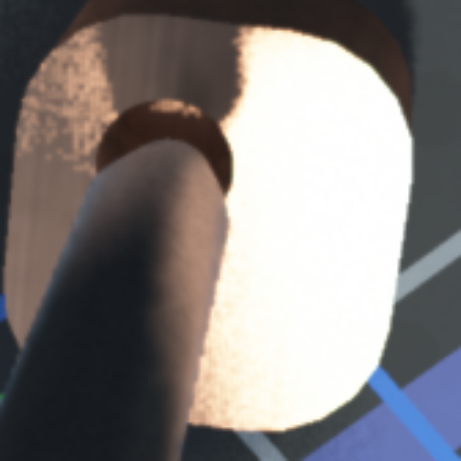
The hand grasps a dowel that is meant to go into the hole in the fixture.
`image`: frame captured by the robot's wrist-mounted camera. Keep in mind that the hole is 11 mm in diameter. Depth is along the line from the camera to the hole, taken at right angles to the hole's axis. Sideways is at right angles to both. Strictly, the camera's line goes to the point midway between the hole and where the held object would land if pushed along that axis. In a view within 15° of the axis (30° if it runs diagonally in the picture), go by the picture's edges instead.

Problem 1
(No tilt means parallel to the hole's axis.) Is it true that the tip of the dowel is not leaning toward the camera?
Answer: No

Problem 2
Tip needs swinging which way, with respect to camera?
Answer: Away from the camera.

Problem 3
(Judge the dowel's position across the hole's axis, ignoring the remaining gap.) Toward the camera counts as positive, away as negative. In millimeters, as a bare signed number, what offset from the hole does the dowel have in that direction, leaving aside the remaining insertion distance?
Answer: 2.5

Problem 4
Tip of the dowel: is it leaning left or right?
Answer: Left.

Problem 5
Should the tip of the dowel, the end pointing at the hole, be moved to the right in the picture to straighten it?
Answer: Yes
